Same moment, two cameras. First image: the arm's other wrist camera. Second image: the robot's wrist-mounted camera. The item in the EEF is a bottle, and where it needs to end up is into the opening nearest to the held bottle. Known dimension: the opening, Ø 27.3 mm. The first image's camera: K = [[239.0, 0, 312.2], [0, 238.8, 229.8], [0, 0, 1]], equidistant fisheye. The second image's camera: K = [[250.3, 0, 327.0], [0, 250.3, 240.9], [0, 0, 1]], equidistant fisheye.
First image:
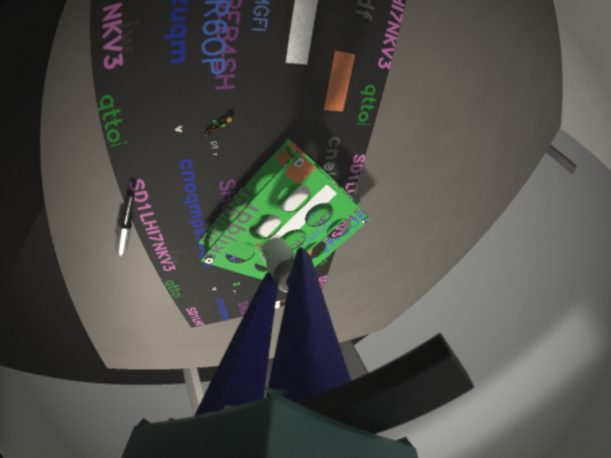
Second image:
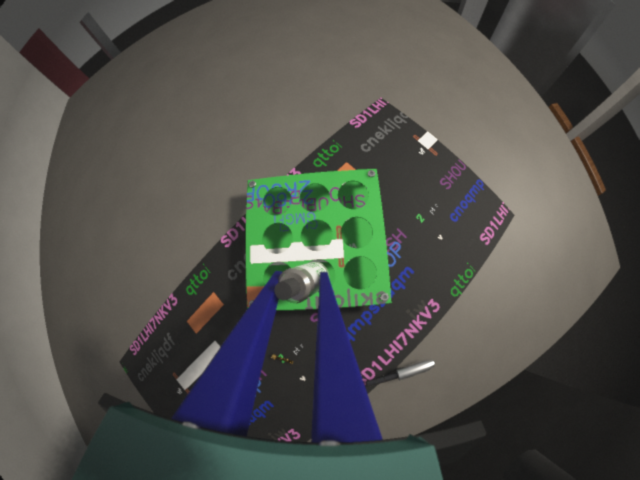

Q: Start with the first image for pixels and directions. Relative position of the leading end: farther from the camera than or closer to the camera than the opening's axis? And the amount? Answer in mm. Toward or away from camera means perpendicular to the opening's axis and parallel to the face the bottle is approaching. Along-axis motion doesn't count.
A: 1 mm closer
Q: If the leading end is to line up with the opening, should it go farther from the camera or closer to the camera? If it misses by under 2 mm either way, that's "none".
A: none
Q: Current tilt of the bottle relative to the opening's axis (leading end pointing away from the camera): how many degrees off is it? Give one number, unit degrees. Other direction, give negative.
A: +17
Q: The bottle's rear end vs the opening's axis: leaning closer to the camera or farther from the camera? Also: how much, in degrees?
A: 17° closer
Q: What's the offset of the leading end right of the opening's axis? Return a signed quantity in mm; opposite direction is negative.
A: -1
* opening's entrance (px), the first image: (265, 227)
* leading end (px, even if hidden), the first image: (271, 245)
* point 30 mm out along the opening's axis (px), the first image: (276, 254)
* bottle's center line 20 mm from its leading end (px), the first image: (280, 260)
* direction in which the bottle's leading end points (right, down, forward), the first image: [-0.43, -0.43, 0.79]
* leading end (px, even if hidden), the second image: (316, 275)
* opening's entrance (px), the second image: (318, 275)
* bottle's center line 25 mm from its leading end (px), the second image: (304, 281)
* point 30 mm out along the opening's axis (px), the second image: (315, 273)
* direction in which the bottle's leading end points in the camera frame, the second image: [0.27, -0.02, 0.96]
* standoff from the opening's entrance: 21 mm
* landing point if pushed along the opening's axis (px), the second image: (318, 277)
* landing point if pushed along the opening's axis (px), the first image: (264, 226)
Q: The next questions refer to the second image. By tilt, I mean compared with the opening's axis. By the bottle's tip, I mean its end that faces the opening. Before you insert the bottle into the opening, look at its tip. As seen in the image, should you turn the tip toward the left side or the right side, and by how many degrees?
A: The left side, 13 degrees
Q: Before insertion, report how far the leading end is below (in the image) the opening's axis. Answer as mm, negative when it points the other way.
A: +1
